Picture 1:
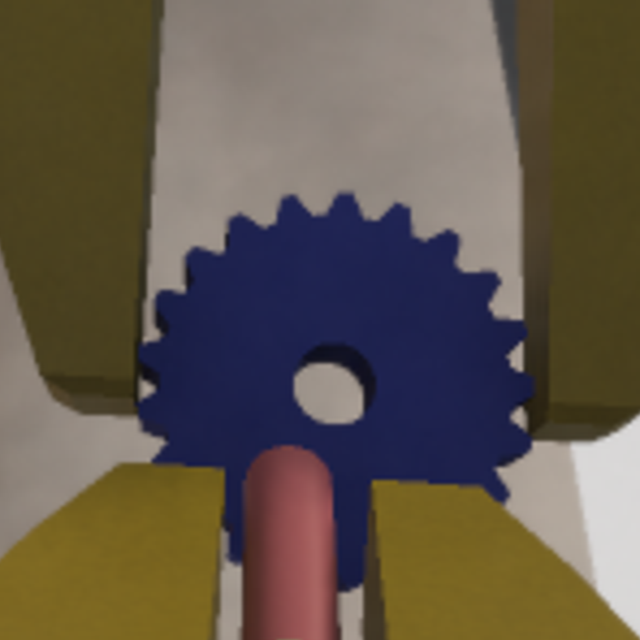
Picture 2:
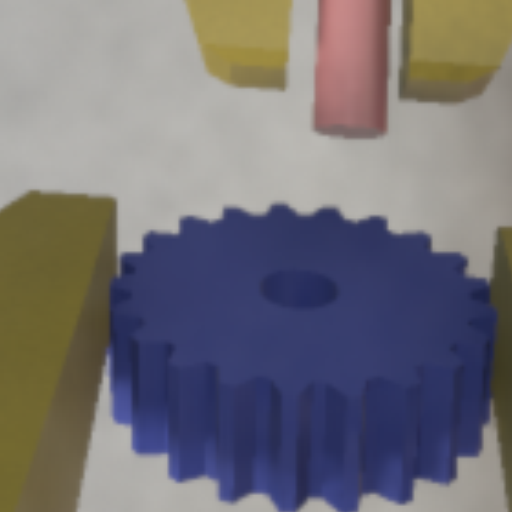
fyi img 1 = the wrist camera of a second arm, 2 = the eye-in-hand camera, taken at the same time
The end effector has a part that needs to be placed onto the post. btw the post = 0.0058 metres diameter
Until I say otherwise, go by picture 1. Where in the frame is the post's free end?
(288, 484)

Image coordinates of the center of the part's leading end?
(334, 383)

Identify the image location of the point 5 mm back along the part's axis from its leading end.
(329, 393)

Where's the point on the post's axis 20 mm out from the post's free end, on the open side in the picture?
(286, 360)

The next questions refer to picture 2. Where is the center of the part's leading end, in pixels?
(298, 288)

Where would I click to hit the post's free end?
(349, 132)

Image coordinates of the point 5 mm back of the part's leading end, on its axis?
(296, 346)

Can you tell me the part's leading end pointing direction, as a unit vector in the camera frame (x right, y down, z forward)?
[-0.02, -0.95, -0.30]

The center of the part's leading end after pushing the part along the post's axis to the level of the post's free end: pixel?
(306, 125)

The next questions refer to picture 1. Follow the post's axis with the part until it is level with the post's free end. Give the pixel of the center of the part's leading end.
(340, 464)

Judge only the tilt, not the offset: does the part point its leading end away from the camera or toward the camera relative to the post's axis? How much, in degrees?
34 deg toward

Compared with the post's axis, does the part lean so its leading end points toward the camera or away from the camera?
Toward

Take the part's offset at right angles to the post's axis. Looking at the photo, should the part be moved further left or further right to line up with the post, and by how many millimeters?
Further left, 3.5 mm

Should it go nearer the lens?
No

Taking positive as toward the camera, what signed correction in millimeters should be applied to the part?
-1.4 mm
